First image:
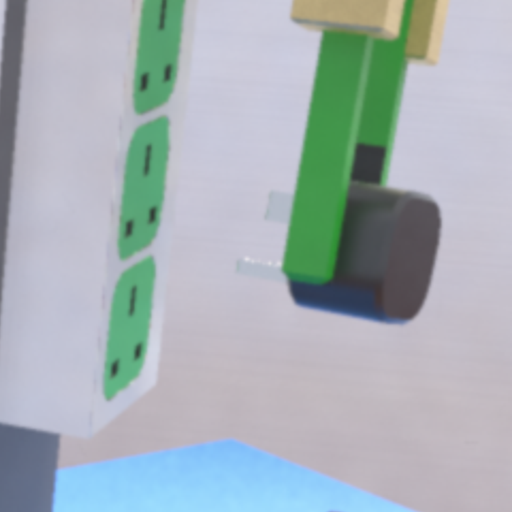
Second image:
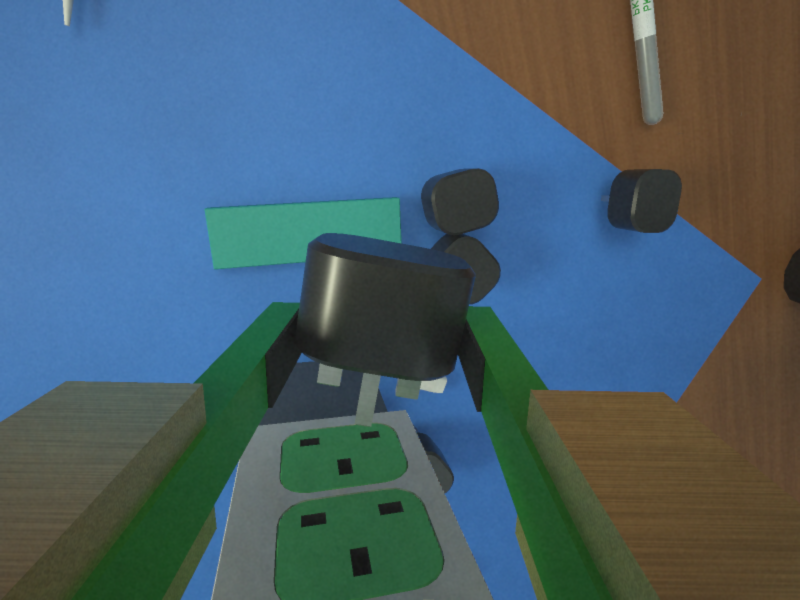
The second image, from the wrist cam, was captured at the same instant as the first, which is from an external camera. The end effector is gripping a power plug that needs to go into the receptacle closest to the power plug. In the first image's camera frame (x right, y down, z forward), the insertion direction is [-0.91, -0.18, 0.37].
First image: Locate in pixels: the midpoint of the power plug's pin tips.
(264, 233)

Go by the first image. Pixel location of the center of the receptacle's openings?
(144, 187)

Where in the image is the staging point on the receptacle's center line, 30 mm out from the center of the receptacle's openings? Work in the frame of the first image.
(251, 202)

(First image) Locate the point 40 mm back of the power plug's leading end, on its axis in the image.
(407, 258)

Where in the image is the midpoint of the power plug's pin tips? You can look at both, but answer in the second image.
(365, 404)

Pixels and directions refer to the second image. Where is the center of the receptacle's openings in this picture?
(356, 538)

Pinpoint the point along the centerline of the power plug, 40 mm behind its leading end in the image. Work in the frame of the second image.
(392, 254)

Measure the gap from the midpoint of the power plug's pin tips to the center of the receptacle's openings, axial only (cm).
3.53 cm

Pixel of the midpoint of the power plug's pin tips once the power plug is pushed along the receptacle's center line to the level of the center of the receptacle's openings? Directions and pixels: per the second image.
(368, 518)

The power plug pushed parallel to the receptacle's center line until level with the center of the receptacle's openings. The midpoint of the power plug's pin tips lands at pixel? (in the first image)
(137, 214)

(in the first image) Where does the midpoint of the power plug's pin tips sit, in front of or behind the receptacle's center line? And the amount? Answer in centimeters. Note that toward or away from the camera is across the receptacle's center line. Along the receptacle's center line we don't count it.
In front, 0.25 cm

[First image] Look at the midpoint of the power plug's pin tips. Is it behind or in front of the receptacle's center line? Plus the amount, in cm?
In front, 0.25 cm

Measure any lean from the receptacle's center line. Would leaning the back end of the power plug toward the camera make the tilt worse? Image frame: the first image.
Yes

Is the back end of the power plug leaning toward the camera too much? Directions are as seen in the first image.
Yes

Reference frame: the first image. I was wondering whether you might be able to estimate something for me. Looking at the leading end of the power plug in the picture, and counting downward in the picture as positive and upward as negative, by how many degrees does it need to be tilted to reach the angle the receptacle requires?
+2°

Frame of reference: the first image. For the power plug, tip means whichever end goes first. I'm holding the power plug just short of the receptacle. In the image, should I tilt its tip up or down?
Down

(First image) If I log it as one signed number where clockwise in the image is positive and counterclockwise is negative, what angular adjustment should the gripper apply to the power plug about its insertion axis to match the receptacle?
-12°

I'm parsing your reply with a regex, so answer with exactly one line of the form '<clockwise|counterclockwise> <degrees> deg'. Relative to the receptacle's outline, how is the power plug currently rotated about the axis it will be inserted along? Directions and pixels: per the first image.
clockwise 12 deg

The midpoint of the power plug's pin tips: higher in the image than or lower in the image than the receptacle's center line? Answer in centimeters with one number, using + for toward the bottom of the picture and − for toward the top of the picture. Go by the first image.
0.75

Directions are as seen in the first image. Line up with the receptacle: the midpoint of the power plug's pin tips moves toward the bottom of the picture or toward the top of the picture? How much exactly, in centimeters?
Up, 0.75 cm

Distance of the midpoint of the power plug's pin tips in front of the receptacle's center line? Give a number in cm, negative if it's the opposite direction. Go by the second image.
-0.73

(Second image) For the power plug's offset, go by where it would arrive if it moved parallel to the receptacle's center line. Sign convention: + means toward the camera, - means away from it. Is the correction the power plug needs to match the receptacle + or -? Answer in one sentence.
The correction is +.
